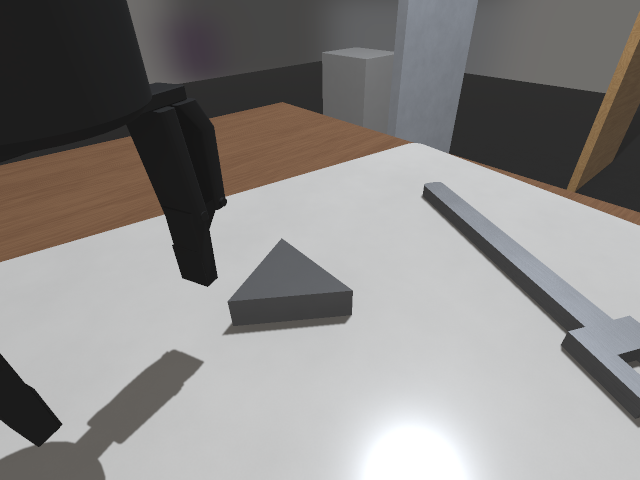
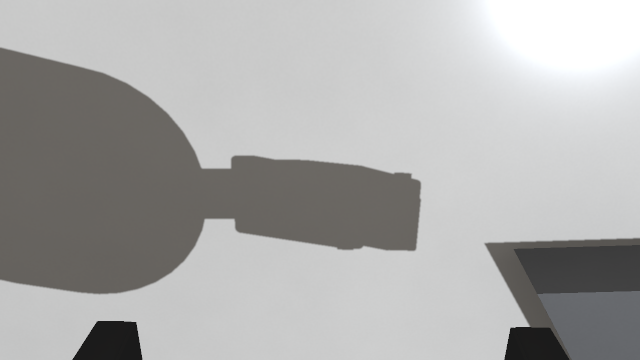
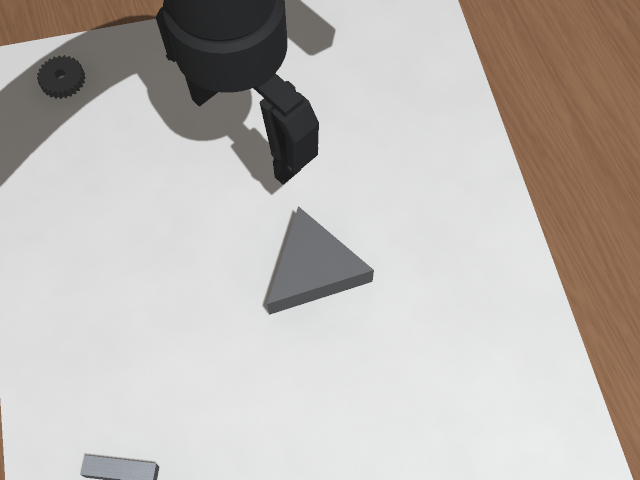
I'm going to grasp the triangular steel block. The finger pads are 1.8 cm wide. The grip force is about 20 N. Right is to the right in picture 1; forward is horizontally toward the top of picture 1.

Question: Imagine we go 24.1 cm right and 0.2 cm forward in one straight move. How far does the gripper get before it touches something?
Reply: All the way
